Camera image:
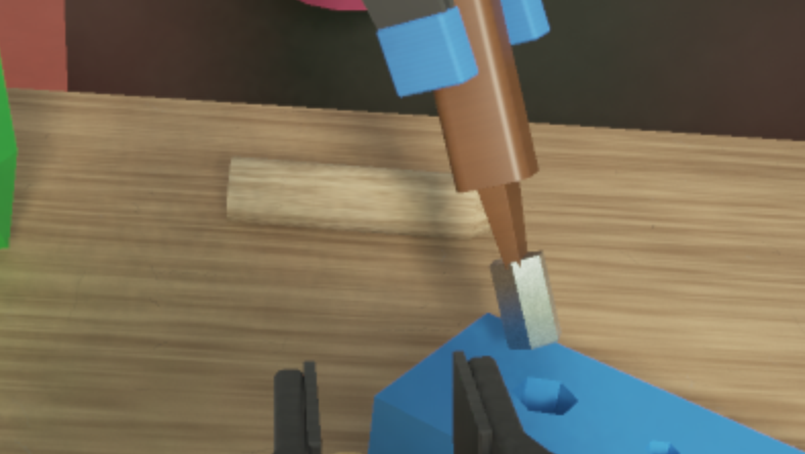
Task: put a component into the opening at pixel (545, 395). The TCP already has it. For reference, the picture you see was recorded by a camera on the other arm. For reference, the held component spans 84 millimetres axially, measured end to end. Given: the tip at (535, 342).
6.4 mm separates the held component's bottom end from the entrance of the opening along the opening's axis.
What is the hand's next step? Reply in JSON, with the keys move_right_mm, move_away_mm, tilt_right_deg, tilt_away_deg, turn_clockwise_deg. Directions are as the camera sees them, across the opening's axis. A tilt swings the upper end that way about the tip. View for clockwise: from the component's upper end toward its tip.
{"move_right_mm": 4.5, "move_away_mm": -11.6, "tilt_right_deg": 23, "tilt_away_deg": -18, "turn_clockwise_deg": 22}
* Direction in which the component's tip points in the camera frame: [0.24, 0.97, 0.09]
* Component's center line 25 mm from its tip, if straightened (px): (553, 250)
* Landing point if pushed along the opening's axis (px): (531, 364)
